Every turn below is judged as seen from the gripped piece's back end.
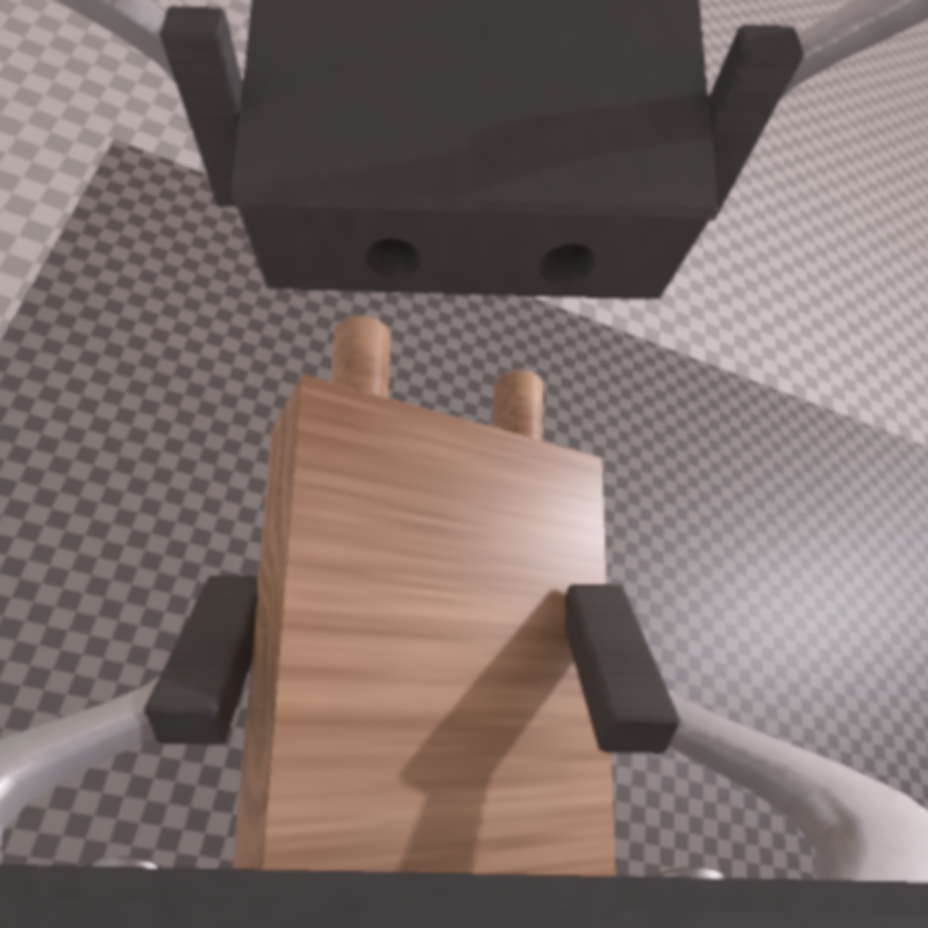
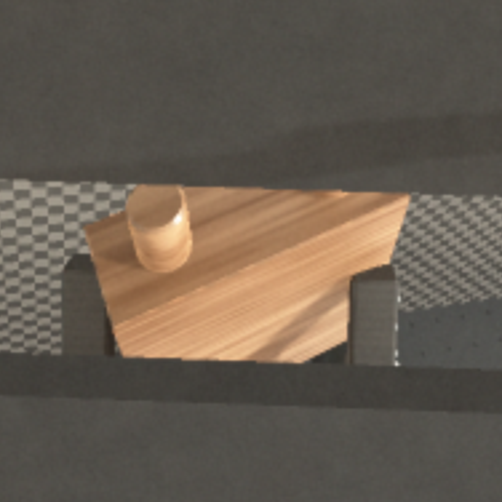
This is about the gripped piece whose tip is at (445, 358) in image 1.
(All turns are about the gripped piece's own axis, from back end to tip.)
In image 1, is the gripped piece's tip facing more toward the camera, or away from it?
Away
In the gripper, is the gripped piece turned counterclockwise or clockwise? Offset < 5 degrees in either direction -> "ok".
Clockwise
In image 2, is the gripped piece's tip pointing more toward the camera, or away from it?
Toward
